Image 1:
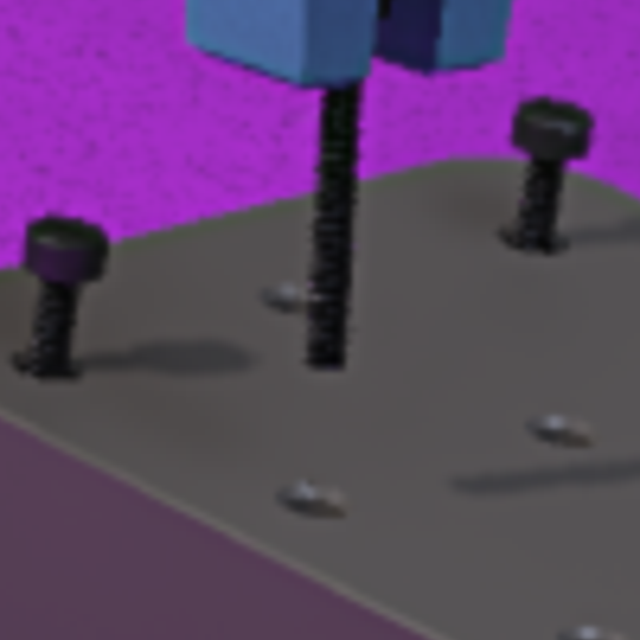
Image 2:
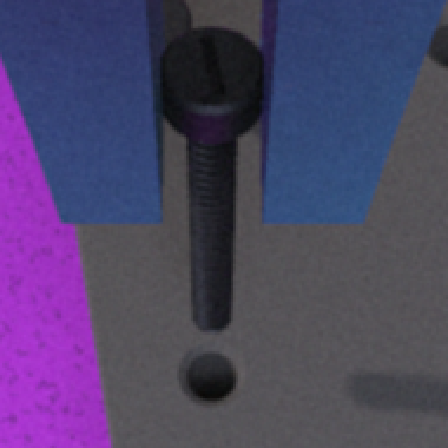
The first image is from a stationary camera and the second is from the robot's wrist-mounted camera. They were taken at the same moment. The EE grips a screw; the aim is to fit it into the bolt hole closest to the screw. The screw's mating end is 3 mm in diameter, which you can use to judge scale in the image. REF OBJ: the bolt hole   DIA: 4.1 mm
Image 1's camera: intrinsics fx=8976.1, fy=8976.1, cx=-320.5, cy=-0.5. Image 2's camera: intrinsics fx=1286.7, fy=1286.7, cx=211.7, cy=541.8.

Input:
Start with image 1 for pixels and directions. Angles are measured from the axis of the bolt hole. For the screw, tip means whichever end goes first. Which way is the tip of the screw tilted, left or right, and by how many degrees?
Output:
Right, 5 degrees
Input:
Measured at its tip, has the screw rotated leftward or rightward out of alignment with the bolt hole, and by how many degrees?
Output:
Rightward, 5°
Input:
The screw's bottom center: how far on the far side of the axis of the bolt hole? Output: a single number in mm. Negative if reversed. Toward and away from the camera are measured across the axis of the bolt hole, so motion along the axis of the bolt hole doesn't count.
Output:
1.0
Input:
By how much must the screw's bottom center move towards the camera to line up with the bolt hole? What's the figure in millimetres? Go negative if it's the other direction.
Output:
1.0
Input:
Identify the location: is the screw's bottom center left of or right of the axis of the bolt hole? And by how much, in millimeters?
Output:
0.8 mm left
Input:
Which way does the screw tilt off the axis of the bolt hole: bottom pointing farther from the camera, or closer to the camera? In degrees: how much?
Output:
7 deg closer
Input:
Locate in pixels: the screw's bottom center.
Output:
(324, 366)
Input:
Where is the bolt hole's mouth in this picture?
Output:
(315, 501)
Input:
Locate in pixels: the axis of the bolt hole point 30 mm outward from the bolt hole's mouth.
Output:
(384, 76)
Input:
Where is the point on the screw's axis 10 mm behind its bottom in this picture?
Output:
(334, 217)
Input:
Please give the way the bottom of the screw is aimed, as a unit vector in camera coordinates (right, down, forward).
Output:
[-0.04, 0.97, 0.22]
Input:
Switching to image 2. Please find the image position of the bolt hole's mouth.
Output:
(212, 374)
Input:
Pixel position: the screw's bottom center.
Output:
(212, 317)
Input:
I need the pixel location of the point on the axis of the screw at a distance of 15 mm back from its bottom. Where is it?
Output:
(212, 194)
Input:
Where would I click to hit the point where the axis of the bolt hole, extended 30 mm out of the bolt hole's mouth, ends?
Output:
(208, 205)
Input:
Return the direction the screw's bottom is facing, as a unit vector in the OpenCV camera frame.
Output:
[0.00, 0.33, 0.94]
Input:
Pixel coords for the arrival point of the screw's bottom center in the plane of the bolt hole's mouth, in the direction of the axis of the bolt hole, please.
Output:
(212, 358)
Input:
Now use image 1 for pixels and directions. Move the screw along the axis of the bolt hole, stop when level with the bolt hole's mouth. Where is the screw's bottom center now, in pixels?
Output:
(304, 493)
